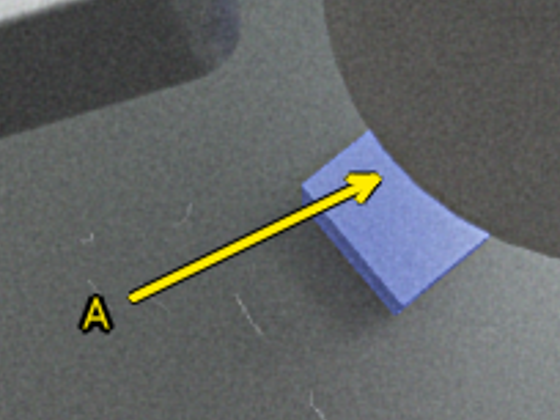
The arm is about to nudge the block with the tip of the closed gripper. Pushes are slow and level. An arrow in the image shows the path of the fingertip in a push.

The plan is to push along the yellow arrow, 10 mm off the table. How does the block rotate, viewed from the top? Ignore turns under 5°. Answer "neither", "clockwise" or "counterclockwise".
clockwise
